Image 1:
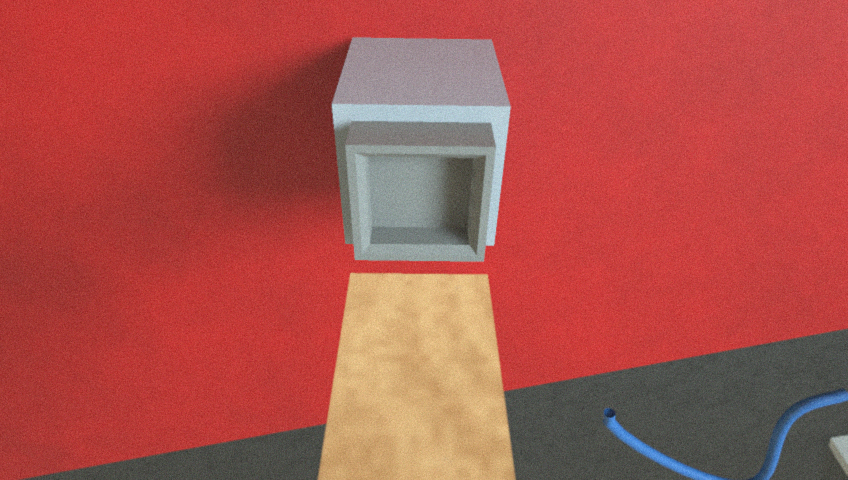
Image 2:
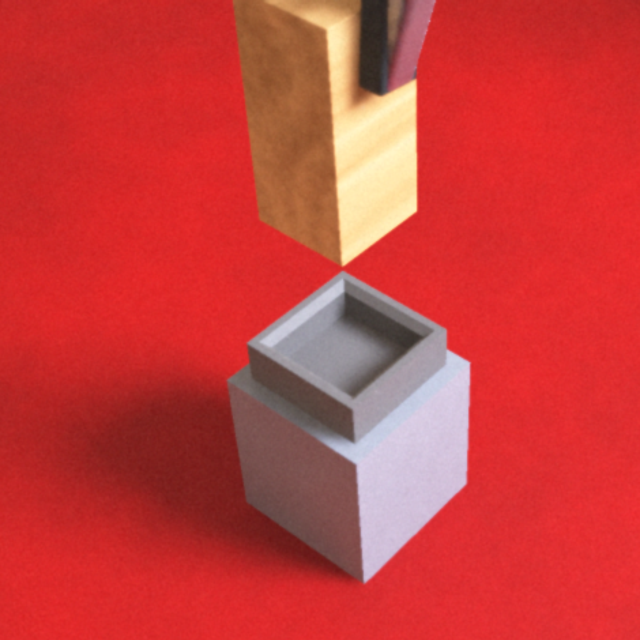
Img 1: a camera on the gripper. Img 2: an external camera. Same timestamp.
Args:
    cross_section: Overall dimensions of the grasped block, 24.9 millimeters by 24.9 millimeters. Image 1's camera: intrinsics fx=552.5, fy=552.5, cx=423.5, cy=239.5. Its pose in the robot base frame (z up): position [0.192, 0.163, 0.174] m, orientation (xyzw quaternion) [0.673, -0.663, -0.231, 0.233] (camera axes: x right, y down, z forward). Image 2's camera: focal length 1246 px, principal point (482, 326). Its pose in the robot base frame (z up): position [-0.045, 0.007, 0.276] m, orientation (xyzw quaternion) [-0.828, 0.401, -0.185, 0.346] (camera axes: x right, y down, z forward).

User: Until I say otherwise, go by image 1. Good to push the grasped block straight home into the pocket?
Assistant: Yes. It's lined up and straight, so push it straight in.

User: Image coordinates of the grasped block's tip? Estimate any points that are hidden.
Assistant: (418, 320)

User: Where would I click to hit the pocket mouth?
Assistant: (420, 207)

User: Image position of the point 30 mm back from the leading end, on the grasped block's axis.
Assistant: (417, 464)

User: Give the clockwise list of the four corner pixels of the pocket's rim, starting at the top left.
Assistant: (364, 160), (477, 162), (469, 249), (369, 248)

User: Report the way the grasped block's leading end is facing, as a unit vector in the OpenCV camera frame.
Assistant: [0.00, -0.62, 0.78]

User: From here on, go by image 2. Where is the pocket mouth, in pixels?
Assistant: (347, 336)

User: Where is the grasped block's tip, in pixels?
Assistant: (338, 215)

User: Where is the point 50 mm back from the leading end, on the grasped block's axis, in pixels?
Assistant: (325, 17)

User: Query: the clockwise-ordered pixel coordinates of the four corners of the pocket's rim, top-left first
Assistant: (270, 341), (343, 285), (423, 331), (351, 391)

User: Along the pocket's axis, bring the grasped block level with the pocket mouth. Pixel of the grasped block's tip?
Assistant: (346, 337)

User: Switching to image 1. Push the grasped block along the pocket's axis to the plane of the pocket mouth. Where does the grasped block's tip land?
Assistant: (420, 209)

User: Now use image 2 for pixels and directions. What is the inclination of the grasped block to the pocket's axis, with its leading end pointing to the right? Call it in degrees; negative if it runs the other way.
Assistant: 0
